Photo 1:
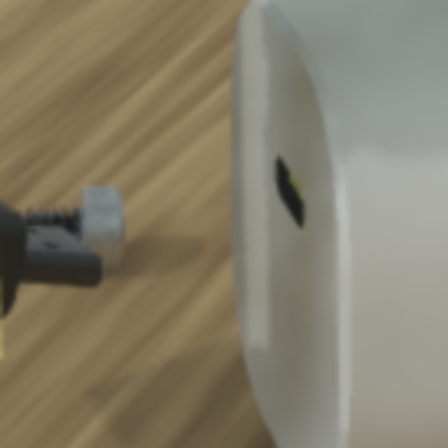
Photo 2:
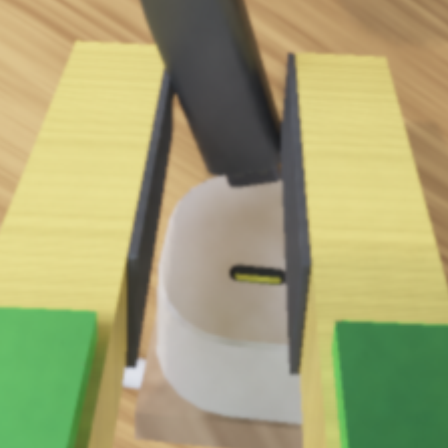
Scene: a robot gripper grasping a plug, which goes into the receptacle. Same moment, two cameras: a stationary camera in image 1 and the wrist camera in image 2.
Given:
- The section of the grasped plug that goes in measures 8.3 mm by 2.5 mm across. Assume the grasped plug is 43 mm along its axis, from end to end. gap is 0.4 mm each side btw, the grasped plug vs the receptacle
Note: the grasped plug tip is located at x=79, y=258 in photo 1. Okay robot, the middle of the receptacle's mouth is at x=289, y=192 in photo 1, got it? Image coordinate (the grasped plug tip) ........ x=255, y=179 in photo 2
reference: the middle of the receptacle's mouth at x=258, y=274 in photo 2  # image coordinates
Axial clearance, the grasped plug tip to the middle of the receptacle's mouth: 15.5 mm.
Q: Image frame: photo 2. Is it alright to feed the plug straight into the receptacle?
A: Not yet. Swing the plug's back end 14° right and 15° to the far side, pivoting on its tip. Turn it 4° clockwise, as seen from its back end. Shift the plug 1.5 mm right and 3.1 mm to the near side. Then slide it straight in.
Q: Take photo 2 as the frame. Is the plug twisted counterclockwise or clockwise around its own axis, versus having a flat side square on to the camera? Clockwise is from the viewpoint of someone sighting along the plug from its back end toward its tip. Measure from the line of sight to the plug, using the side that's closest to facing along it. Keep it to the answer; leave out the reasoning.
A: Clockwise
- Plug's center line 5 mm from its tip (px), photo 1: x=15, y=253
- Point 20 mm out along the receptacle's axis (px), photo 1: x=11, y=215
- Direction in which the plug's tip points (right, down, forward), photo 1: [0.85, 0.12, 0.51]
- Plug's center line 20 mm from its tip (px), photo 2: x=225, y=91
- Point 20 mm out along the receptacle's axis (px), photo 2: x=266, y=169
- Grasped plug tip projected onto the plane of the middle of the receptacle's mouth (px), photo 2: x=249, y=257
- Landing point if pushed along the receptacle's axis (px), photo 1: x=294, y=239
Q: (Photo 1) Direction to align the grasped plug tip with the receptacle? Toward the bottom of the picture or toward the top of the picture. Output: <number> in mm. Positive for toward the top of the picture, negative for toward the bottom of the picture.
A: 3.4
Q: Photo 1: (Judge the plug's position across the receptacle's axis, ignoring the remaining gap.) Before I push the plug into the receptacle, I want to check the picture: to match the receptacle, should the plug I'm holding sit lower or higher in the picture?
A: higher
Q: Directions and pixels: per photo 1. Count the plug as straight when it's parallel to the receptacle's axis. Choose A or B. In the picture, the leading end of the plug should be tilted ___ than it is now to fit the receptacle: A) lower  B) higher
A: B
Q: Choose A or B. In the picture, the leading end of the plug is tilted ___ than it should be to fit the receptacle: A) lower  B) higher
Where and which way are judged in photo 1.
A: A
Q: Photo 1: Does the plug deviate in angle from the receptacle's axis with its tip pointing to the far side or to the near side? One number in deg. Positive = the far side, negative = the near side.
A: 19
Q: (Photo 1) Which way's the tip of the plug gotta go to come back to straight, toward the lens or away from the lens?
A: Toward
